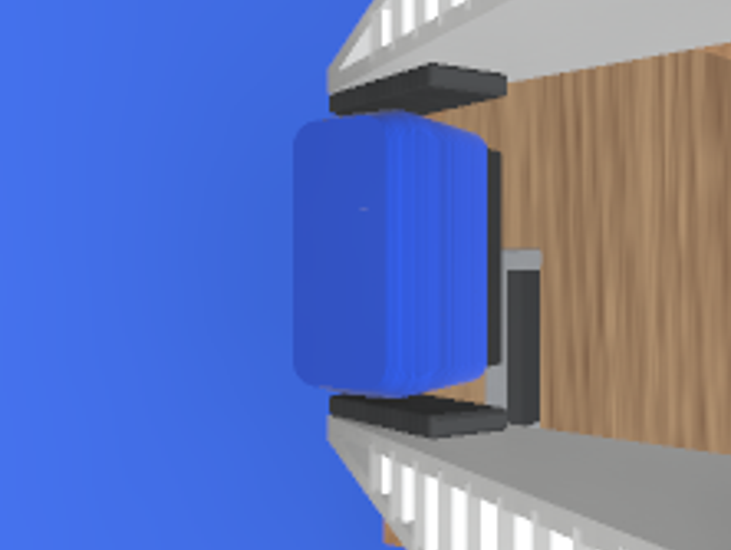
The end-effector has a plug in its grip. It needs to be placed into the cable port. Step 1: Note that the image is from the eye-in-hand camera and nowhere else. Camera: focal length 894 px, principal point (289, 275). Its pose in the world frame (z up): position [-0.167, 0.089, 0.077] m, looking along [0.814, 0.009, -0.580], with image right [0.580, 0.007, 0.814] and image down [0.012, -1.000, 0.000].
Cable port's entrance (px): (512, 348)
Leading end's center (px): (475, 258)
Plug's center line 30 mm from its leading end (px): (362, 254)
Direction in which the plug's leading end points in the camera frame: [0.58, 0.00, 0.81]
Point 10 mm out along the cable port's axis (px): (484, 352)
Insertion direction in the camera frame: [0.58, 0.01, 0.81]
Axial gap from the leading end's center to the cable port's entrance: 9.8 mm
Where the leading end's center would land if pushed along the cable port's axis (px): (502, 260)
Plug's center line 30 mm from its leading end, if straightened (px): (362, 251)
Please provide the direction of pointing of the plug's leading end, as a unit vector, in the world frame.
[1.00, 0.01, 0.00]
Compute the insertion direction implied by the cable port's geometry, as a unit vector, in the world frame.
[1.00, 0.00, 0.00]
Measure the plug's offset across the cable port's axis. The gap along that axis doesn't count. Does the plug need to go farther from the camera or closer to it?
Closer to the camera, by 0.8 mm.
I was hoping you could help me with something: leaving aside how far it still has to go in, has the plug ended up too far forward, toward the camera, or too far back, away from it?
back
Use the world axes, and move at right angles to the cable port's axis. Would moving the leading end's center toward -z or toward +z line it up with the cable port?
+z
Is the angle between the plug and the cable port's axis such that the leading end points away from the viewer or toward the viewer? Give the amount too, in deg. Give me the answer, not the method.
0 degrees
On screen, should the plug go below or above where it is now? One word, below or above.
below
